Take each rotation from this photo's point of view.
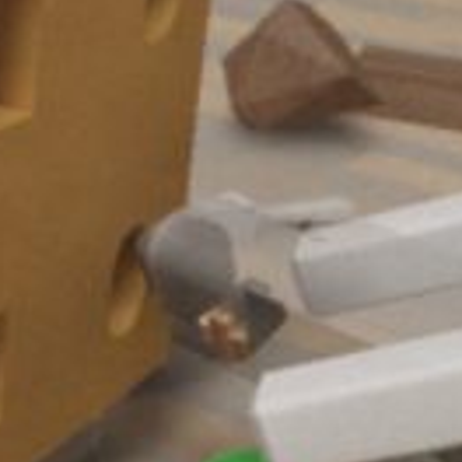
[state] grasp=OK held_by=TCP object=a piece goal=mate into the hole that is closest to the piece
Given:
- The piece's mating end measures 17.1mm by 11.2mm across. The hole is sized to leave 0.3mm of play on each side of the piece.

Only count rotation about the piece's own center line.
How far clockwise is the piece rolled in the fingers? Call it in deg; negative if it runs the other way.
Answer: -22
